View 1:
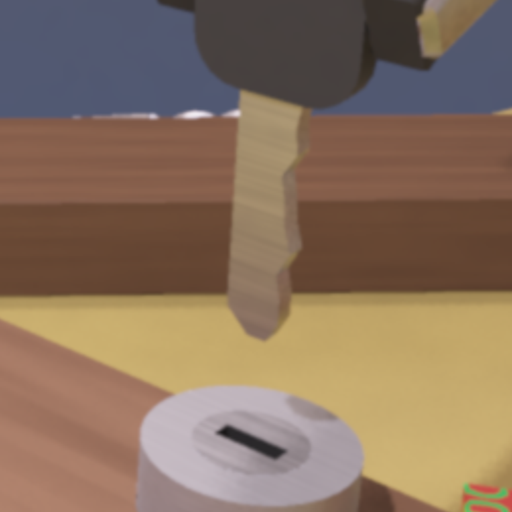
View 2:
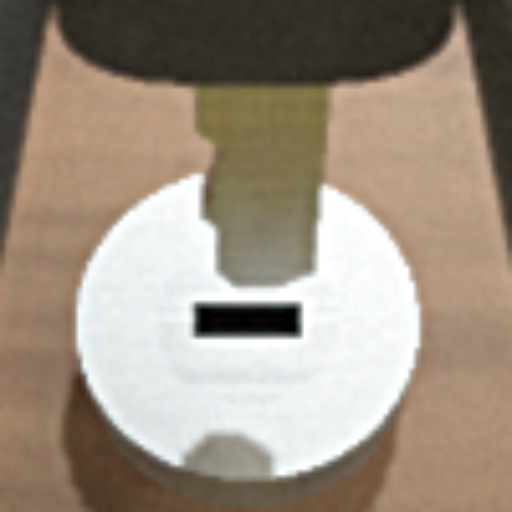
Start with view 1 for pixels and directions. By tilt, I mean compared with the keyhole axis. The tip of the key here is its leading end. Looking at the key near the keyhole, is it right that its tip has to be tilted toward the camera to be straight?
Yes
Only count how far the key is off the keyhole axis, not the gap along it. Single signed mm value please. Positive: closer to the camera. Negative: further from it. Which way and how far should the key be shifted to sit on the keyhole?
1.5
